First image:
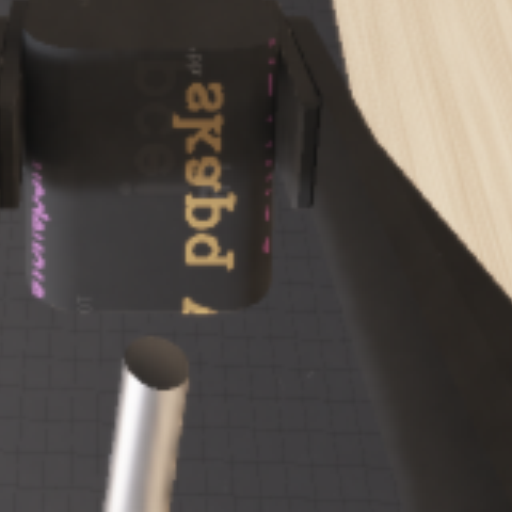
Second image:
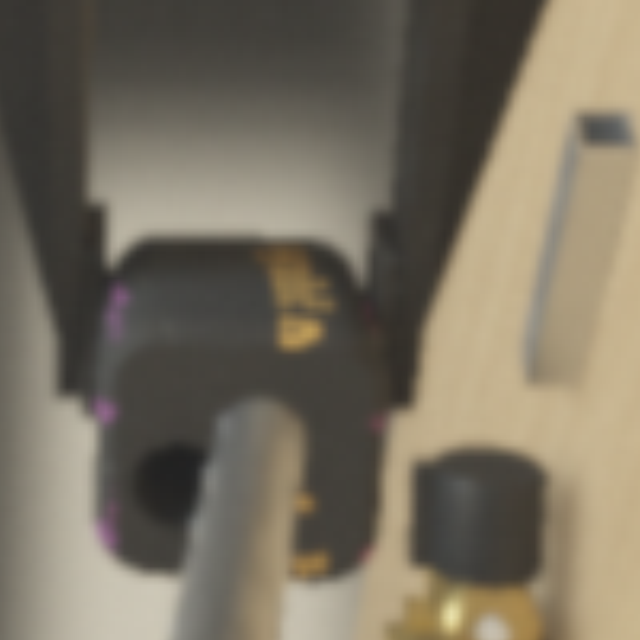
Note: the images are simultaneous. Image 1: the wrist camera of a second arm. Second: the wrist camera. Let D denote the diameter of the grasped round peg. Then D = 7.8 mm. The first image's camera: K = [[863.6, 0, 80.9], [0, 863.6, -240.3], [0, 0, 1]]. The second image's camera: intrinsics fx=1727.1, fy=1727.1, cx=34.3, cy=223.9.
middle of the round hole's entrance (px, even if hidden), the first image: [95, 227]
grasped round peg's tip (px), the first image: [156, 362]
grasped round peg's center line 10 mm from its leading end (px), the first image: [146, 437]
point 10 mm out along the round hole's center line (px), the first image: [95, 298]
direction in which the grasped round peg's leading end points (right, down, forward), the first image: [0.12, -0.99, -0.12]
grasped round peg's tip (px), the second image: [260, 439]
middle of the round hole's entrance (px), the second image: [177, 485]
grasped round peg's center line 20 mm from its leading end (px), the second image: [242, 537]
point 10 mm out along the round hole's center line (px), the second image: [177, 530]
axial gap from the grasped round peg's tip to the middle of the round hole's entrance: 11 mm
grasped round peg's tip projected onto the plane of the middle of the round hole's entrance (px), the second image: [255, 396]
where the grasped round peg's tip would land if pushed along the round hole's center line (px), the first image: [157, 280]

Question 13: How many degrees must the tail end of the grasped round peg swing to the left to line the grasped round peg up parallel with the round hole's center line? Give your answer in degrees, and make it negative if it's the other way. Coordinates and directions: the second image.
-7

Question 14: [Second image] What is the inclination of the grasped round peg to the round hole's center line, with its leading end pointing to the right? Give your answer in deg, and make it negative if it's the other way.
7

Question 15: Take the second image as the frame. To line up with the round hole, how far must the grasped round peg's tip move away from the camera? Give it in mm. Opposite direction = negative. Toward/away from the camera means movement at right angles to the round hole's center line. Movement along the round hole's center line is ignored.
9

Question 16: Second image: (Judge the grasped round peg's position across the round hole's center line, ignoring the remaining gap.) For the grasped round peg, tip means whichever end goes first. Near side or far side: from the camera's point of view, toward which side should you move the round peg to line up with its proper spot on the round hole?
Far side

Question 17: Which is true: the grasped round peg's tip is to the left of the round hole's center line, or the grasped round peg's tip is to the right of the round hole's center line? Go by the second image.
right

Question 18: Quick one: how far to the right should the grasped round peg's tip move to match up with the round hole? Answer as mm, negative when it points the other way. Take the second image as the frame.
-8
